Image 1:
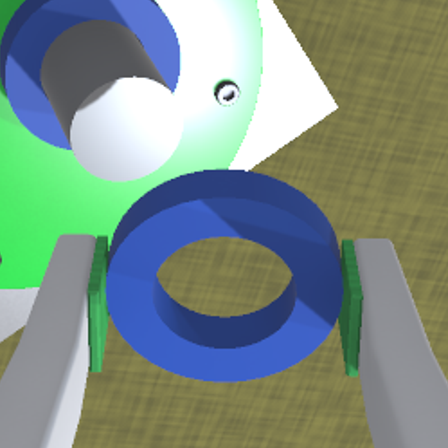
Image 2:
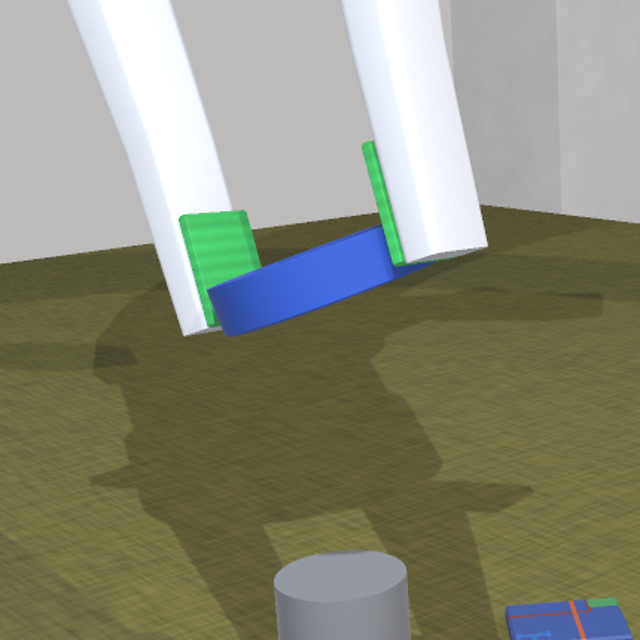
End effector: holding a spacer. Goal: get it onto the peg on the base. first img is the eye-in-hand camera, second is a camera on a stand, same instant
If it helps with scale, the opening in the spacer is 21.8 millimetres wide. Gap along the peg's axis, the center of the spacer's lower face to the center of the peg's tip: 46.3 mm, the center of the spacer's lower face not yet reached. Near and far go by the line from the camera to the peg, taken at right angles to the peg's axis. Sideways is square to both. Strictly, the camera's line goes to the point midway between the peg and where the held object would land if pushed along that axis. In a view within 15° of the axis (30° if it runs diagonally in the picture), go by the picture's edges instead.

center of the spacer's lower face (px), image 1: (224, 263)
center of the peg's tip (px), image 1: (127, 130)
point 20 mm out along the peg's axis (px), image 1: (156, 183)
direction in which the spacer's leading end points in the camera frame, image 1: [0.02, -0.57, 0.82]
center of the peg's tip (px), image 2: (340, 574)
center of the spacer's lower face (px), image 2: (338, 294)
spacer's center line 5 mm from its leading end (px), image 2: (326, 263)
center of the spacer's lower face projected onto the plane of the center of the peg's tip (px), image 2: (358, 578)
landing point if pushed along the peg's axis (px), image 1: (146, 128)
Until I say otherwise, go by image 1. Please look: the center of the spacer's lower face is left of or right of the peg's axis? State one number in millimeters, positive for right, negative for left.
+3
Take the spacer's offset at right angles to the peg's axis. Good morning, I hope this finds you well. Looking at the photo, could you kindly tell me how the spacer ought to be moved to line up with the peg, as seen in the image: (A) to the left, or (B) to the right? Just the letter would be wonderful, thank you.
A
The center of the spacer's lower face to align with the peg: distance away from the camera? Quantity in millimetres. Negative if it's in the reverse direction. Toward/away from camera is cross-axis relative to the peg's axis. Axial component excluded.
-2
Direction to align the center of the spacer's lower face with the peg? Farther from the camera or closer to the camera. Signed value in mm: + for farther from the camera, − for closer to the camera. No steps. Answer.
-2
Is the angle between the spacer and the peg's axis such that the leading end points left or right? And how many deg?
right, 18°
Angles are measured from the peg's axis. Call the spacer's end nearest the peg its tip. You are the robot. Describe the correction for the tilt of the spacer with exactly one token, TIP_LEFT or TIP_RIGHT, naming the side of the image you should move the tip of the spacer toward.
TIP_LEFT
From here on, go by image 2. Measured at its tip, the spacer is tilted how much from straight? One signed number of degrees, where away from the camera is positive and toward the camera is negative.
-8°
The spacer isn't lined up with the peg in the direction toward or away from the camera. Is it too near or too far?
Too near
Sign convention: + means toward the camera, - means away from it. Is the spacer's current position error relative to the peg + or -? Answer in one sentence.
The error is +.
